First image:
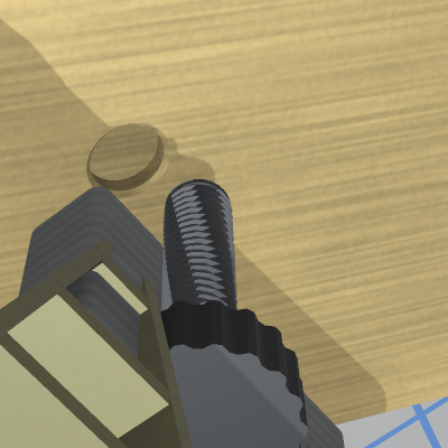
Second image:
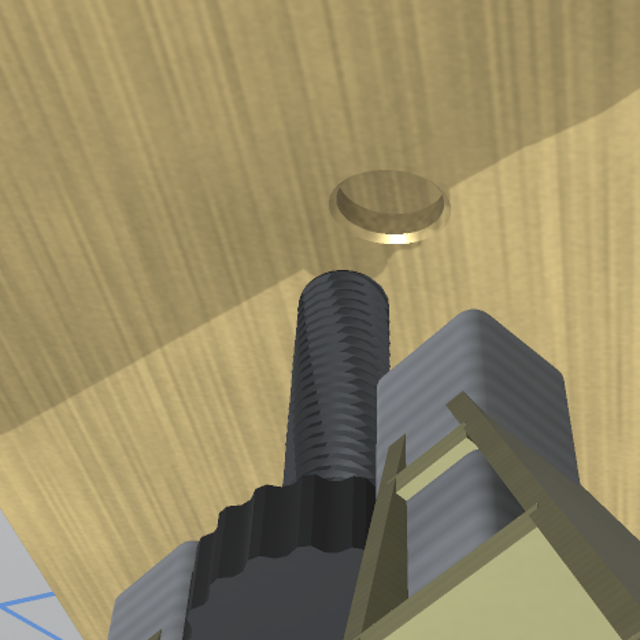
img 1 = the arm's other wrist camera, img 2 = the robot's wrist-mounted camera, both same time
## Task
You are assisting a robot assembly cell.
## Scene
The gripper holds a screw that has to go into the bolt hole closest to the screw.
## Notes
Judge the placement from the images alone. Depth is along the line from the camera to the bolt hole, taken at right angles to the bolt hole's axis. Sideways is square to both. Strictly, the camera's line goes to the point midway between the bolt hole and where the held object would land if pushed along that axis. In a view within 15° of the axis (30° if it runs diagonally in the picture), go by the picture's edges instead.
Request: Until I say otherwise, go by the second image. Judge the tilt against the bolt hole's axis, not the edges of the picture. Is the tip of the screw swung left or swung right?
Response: It's swung left.
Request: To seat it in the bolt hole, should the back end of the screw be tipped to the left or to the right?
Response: left
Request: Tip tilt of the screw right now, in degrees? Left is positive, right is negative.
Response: +2°
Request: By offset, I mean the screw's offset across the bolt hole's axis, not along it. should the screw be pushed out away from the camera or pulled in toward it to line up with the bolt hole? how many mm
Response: pulled in toward the camera, 8 mm
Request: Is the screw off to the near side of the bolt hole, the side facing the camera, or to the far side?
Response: far
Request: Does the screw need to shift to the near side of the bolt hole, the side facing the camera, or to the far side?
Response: near
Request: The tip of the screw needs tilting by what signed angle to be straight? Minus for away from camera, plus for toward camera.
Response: +21°
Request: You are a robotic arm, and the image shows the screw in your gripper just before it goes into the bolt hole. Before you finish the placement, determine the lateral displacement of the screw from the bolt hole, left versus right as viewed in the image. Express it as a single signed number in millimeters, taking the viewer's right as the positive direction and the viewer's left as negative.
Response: -3 mm
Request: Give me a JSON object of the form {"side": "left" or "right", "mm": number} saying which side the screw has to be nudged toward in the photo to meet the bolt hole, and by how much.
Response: {"side": "right", "mm": 3}
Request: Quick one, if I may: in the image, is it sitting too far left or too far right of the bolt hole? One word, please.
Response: left
